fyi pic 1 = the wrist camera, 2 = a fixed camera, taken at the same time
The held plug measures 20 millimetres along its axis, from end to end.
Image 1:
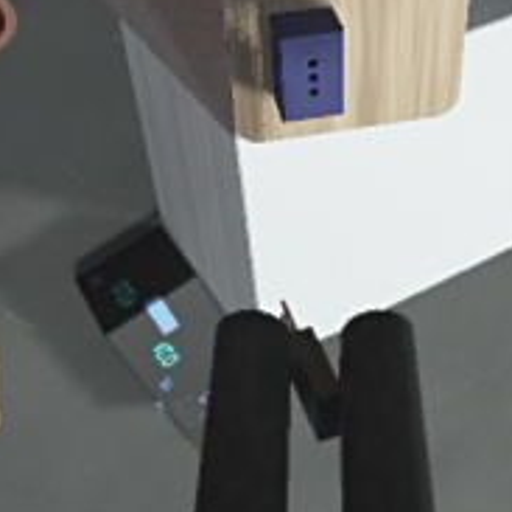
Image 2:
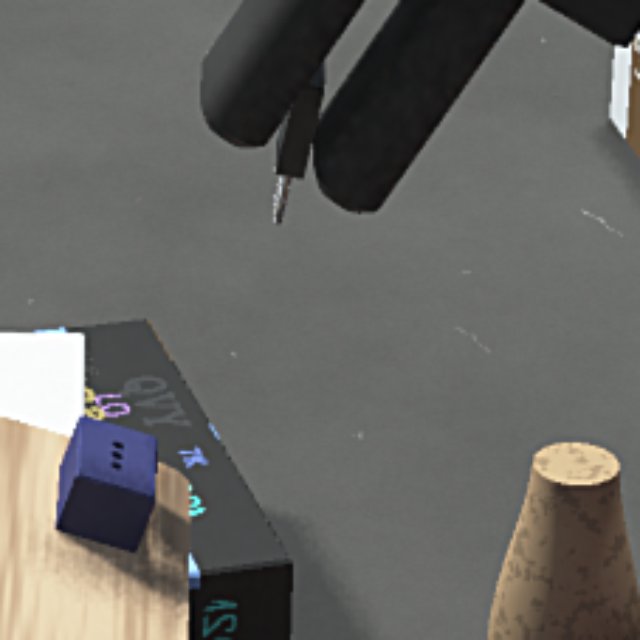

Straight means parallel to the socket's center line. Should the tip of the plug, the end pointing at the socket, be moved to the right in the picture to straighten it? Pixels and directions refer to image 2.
No
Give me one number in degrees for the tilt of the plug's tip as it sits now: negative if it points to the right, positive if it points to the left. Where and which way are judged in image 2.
-7°
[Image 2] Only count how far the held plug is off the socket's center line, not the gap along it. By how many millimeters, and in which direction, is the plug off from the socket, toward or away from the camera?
23.5 mm away from the camera
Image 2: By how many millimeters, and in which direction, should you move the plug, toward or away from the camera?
23.5 mm toward the camera
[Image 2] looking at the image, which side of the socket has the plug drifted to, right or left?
right
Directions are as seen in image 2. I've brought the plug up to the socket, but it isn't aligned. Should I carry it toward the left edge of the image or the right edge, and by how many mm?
The left edge, 7.4 mm
